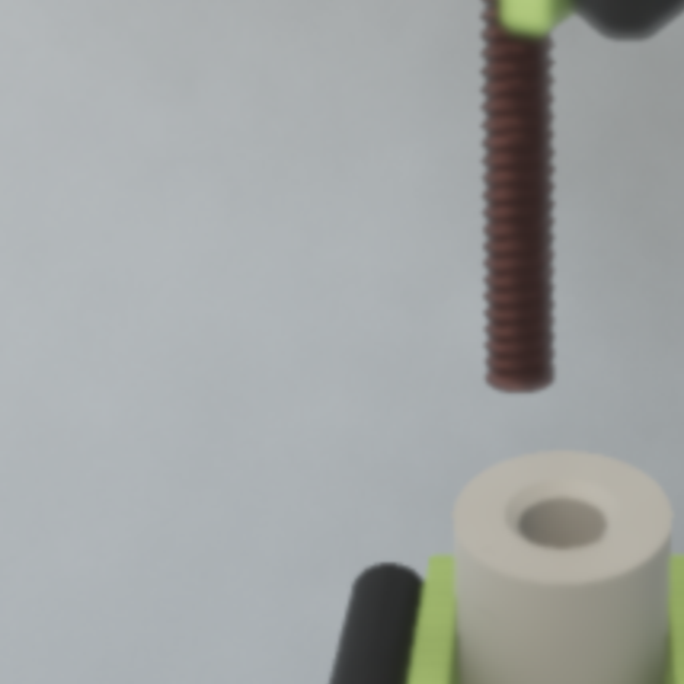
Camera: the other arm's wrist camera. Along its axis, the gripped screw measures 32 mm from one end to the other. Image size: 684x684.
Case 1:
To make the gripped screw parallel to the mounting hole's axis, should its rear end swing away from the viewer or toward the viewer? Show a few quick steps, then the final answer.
Tip at (519, 381)
10 mm back along its center line: (518, 208)
If it were straight, that would be at (517, 218)
The difference has a component of 12.4 px away from the viewer
At about 7.78 px/mm, that's 12.4 / 7.78 = 1.6 mm
Its rear end leans asin(1.6 / 10) = 9° that way, so its tip points toward the viewer
So: Toward
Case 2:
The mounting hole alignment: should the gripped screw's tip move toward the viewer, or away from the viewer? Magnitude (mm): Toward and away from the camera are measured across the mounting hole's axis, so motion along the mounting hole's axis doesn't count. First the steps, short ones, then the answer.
Tip at (519, 381), mounting hole at (562, 512)
Gap along the axis ≈ 12.0 mm
Pushed straight in, it lands at (522, 555)
Its miss has a component of 42.1 px toward the viewer
Scale that way ≈ 10.14 px/mm
Offset = 42.1 / 10.14 = 4.2 mm
So: 4.2 mm away
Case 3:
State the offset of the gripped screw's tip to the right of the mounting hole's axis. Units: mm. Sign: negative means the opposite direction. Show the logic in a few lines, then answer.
Tip at (519, 381), mounting hole at (562, 512)
Gap along the axis ≈ 12.0 mm
Pushed straight in, it lands at (522, 555)
Its miss has a component of 40.2 px to the left
Scale that way ≈ 16.44 px/mm
Offset = 40.2 / 16.44 = 2.4 mm
So: -2.4
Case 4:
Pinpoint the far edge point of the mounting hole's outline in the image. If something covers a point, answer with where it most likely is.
(561, 486)
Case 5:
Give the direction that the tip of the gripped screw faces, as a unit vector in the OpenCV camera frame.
[0.00, 0.96, 0.29]
